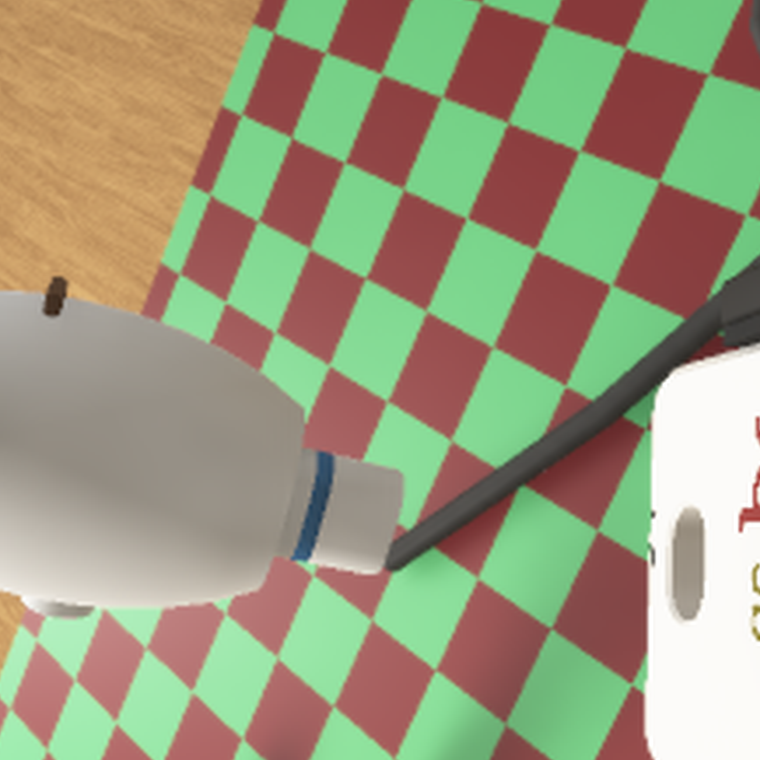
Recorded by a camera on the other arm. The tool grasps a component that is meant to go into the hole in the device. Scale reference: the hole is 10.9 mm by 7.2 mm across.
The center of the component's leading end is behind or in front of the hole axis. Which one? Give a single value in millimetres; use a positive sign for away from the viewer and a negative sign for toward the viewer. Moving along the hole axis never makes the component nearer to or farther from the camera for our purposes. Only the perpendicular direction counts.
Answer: -0.8
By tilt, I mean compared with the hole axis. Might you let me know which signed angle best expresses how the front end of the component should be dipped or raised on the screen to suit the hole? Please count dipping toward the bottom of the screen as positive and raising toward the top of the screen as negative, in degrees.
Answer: -10°
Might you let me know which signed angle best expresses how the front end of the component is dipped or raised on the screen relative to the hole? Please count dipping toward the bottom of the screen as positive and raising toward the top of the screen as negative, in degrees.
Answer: +10°
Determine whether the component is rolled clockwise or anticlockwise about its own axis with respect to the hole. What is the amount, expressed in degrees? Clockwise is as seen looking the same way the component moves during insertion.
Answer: 24° clockwise
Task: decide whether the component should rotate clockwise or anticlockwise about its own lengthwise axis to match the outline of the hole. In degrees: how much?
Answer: 24° anticlockwise
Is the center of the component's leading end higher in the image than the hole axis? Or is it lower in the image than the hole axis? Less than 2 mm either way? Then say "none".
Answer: higher
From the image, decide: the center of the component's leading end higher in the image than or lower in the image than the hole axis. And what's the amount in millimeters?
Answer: 2.7 mm higher
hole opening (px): (685, 562)
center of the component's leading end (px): (388, 523)
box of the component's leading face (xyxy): [373, 473, 404, 573]
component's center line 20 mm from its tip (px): (151, 472)
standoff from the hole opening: 28.9 mm
